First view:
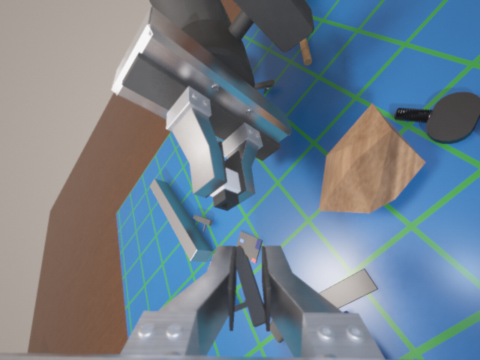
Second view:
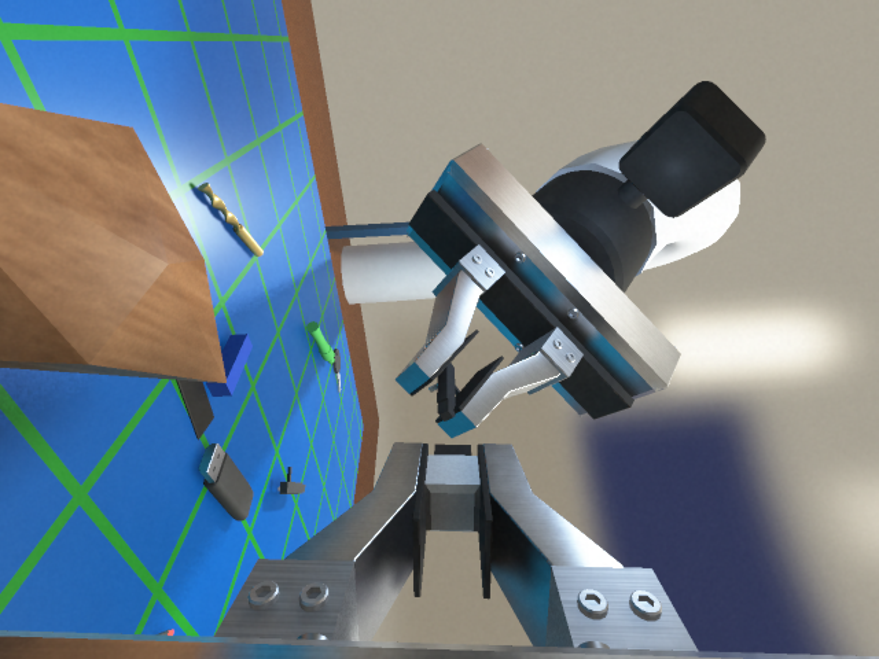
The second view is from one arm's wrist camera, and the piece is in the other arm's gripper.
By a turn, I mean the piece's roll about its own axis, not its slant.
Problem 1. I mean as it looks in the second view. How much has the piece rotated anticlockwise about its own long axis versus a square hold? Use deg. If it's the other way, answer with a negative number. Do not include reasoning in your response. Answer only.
-16
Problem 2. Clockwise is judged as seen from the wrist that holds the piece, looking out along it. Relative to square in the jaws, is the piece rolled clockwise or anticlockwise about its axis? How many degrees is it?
anticlockwise, 16°
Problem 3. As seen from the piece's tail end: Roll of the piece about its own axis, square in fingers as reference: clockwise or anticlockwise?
anticlockwise
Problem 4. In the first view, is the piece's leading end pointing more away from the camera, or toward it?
away
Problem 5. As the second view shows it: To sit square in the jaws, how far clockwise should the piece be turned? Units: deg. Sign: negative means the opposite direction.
-16
